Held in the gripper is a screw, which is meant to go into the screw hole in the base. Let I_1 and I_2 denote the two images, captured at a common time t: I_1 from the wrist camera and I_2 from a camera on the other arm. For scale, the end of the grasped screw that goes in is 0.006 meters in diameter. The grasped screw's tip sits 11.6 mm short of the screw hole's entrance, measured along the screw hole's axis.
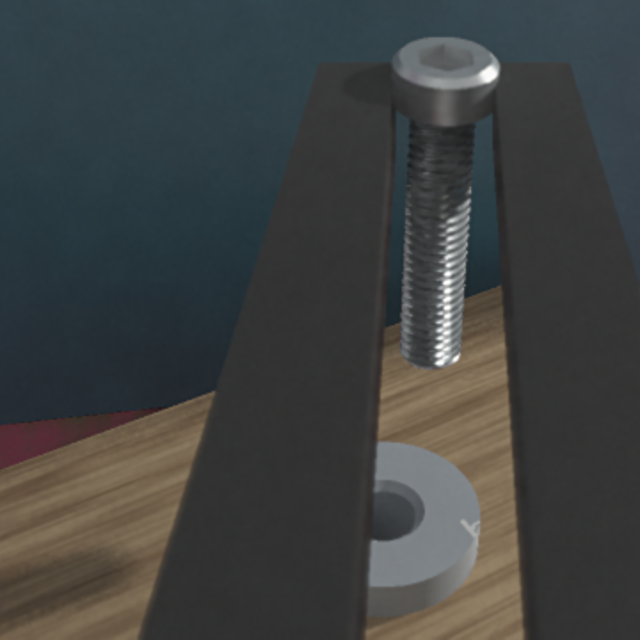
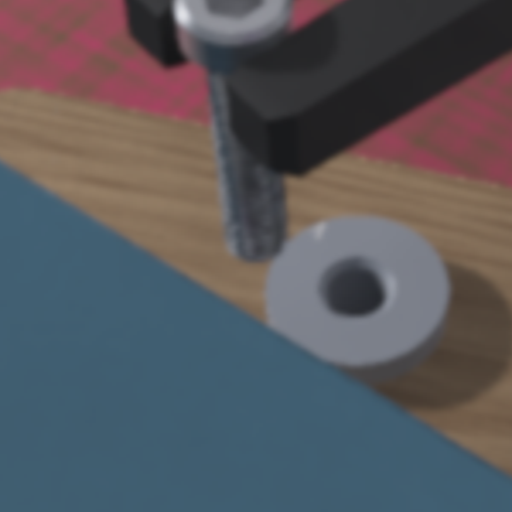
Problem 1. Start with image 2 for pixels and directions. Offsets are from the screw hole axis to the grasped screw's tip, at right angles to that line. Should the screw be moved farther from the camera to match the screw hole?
Yes

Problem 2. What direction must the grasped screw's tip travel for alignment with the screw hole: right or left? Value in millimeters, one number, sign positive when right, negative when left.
+9.2

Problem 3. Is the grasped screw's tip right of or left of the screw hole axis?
Left
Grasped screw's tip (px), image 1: x=430, y=351
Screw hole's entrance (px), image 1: x=383, y=509
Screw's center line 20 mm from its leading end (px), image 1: x=439, y=172
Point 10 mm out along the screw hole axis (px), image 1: x=386, y=425
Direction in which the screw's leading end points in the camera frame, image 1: [-0.05, 0.91, 0.41]
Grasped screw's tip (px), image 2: x=257, y=239
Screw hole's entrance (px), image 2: x=357, y=287
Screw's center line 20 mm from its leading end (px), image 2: x=243, y=94
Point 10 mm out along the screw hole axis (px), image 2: x=355, y=225
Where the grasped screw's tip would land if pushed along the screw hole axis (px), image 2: x=264, y=311
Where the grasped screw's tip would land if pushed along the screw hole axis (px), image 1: x=424, y=445
